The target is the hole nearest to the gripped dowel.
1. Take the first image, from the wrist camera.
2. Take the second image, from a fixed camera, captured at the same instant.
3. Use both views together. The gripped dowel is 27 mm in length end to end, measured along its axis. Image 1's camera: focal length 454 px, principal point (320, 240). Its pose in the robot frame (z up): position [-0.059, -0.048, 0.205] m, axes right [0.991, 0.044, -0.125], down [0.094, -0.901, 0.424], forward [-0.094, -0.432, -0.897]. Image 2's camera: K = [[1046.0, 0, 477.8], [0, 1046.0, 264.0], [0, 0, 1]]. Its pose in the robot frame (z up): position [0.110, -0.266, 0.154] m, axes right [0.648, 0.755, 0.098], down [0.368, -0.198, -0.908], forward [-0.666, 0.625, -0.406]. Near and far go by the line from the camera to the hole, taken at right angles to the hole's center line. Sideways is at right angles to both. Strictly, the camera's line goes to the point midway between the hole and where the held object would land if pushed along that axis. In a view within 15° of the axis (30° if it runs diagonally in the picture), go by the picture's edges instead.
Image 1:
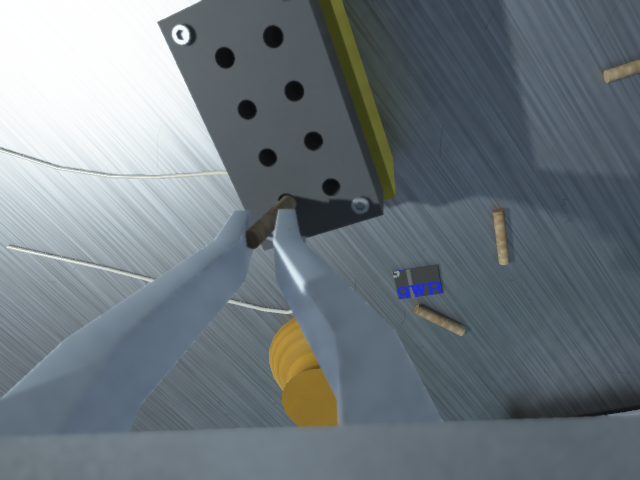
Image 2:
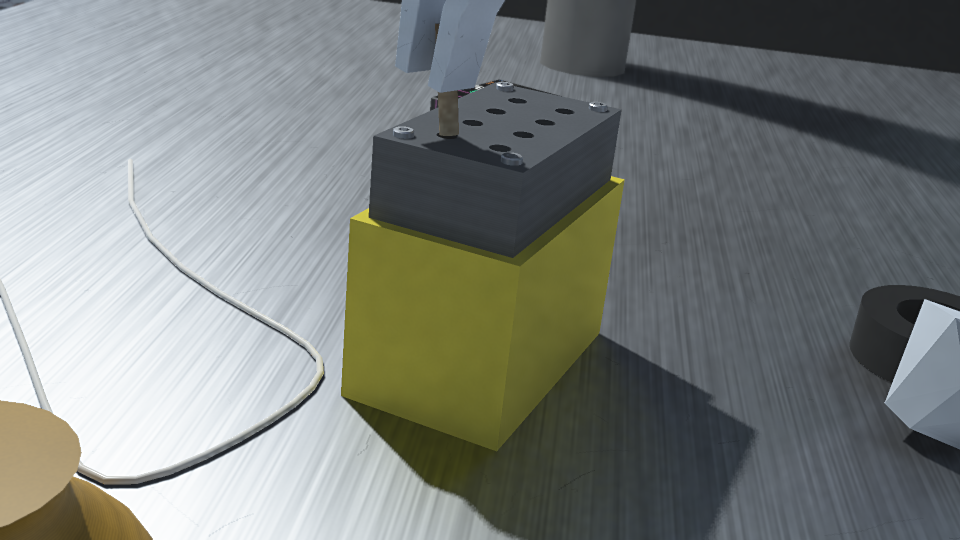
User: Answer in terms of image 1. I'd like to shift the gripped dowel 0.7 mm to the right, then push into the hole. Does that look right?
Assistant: No. That move goes the wrong way. Swing the gripped dowel's rear end 8° to the right and 5° toward the viewer, pivoting on its tip. Move the gripped dowel 0.7 mm to the left. Then guide it straight in.
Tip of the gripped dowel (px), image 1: (288, 203)
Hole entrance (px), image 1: (286, 201)
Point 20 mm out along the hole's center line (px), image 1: (272, 227)
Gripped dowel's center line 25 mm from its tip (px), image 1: (254, 236)
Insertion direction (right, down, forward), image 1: [0.13, -0.42, 0.90]
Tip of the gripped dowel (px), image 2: (449, 134)
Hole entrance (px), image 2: (447, 135)
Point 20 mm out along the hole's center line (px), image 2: (454, 57)
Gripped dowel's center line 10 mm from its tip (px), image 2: (447, 94)
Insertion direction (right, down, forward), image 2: [-0.10, 0.91, 0.41]
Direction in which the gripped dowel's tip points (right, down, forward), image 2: [0.03, 0.95, 0.30]
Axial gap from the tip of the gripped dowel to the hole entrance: 0.6 mm
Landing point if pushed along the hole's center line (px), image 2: (449, 136)
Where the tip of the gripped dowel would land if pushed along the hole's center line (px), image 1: (289, 202)
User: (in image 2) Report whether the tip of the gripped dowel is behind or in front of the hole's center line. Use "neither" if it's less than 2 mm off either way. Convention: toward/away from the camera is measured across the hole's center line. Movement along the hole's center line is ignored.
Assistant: neither
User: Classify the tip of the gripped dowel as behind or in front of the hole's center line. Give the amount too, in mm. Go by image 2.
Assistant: In front, 0.6 mm
